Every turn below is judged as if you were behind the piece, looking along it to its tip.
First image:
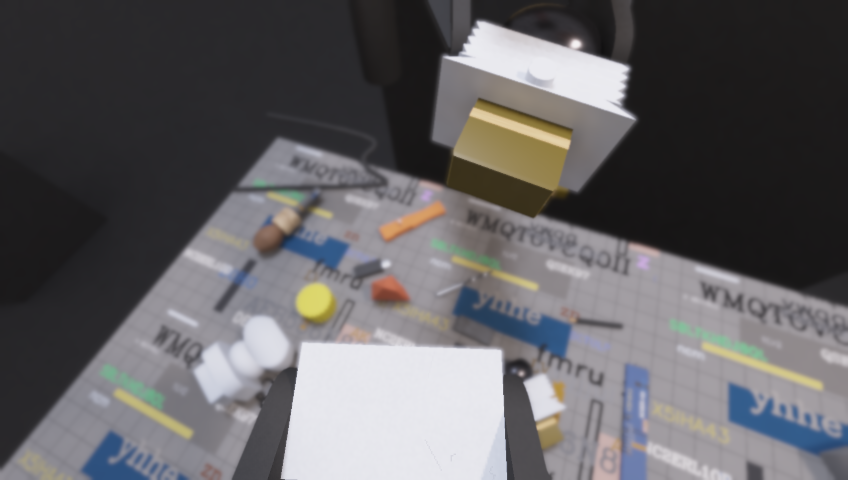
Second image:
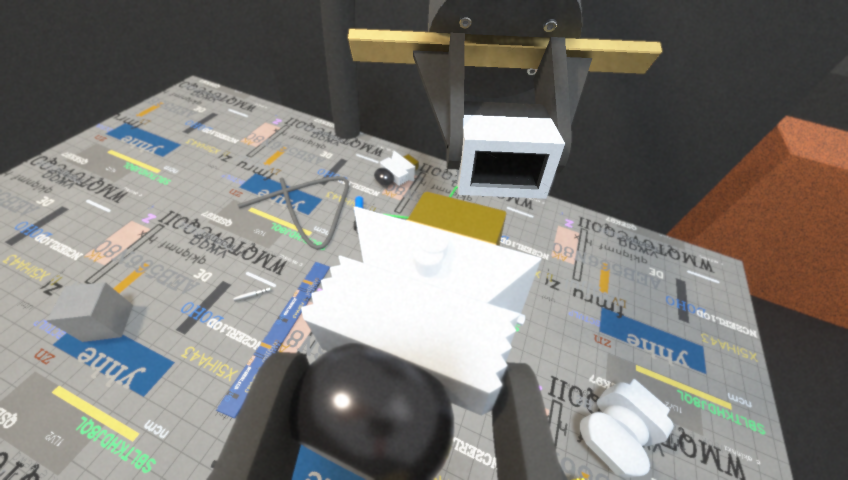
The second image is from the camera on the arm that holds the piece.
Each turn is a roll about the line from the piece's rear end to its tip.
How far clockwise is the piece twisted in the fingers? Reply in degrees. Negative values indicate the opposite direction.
-3
